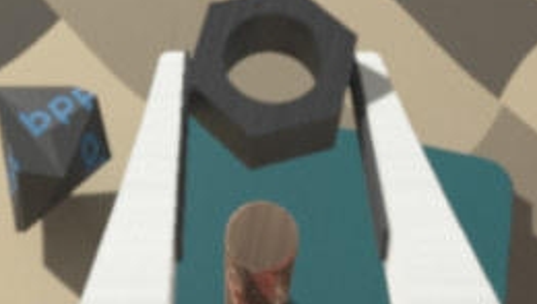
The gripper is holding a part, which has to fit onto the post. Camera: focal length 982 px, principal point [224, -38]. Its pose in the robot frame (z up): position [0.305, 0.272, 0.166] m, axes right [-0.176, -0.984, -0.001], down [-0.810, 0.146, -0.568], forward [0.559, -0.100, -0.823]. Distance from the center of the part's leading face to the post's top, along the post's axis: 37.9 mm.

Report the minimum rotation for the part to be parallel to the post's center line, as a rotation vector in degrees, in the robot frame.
[0, 0, 0]
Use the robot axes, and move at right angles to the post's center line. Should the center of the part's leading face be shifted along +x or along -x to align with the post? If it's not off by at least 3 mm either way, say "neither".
-x
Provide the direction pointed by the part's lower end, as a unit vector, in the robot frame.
[0.00, 0.00, -1.00]
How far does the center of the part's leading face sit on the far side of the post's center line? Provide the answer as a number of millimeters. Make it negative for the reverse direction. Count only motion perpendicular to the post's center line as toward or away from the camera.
5.8
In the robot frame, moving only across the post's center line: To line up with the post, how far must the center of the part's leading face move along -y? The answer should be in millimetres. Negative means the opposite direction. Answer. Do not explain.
-1.0
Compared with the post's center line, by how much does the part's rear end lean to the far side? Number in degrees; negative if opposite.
0
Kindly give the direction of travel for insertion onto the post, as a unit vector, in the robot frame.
[0.00, 0.00, -1.00]
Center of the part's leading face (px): [270, 94]
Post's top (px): [262, 235]
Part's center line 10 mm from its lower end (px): [273, 57]
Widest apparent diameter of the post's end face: 72 px
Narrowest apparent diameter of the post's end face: 70 px
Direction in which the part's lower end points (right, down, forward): [0.00, 0.57, 0.82]
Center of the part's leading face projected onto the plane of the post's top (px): [261, 200]
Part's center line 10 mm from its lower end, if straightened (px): [273, 57]
